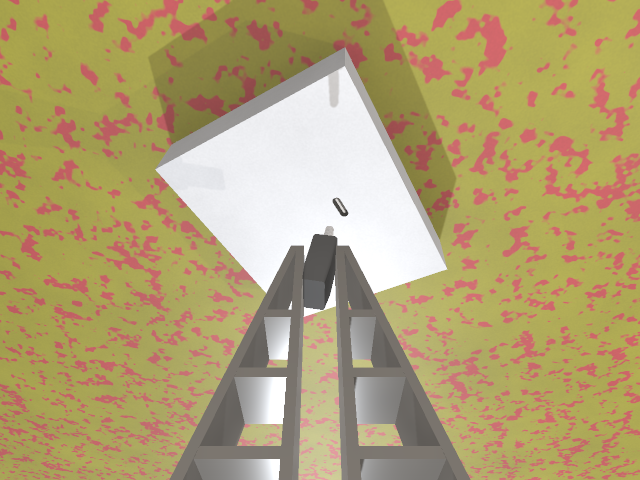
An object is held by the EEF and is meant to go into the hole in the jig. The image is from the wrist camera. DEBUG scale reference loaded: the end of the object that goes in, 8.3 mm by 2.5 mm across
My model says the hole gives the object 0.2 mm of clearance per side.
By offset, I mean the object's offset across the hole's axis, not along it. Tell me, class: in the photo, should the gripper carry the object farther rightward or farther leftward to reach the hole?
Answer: It should carry it farther rightward.
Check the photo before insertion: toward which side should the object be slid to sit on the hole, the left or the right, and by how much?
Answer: The right, 3.2 mm
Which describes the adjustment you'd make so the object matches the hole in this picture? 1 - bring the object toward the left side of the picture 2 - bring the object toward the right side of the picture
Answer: 2
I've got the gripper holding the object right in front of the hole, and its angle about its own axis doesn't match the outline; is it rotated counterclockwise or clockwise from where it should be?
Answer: It's rotated 29° clockwise from where it should be.
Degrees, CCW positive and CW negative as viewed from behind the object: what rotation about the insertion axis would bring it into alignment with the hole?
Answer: 29°
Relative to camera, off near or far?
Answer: Near
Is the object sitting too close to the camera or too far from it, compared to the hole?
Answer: Too close
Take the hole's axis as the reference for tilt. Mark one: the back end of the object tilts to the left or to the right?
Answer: left
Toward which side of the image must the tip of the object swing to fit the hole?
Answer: Left
